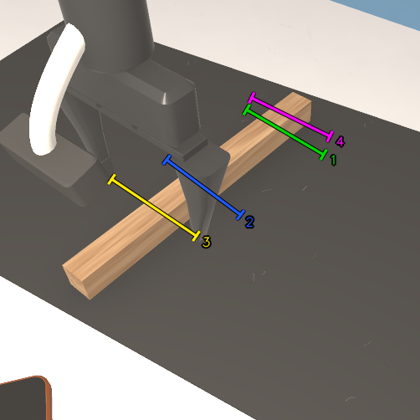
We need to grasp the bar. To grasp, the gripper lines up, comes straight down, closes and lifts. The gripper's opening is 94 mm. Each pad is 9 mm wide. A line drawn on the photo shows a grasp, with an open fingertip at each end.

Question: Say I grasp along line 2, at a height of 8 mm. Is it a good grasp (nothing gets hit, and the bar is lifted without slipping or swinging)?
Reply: Yes
